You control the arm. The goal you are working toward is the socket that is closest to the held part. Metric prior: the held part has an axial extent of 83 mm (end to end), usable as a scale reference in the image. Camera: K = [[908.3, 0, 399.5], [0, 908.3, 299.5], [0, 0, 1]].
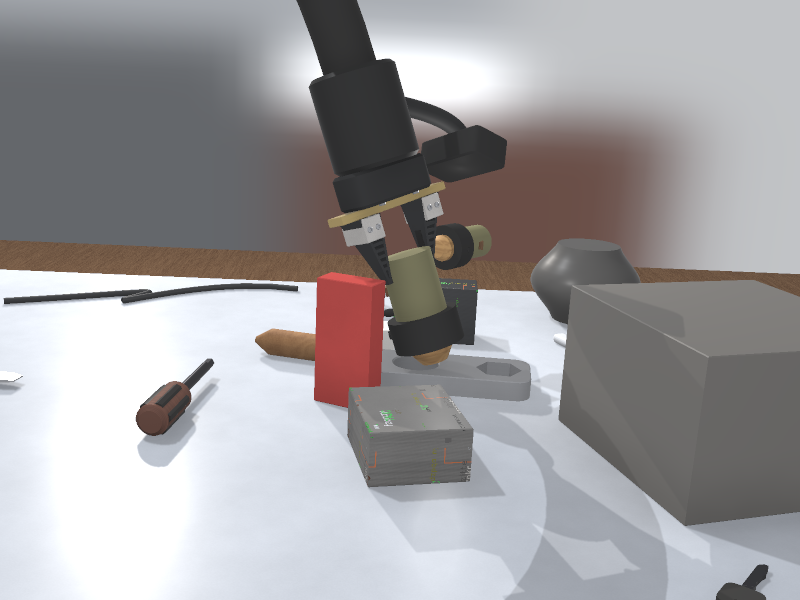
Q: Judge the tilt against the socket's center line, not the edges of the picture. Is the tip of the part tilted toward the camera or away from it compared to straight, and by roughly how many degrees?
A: Toward the camera, 4°

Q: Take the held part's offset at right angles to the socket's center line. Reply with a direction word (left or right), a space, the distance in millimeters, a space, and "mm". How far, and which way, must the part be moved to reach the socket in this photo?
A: left 14.2 mm

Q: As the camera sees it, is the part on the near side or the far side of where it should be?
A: the near side

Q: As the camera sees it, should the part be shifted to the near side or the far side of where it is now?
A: the far side

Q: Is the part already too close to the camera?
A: Yes

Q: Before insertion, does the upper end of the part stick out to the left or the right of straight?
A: left

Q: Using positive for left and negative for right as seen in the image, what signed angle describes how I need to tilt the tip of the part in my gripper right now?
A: 19°

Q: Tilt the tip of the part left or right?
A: Left
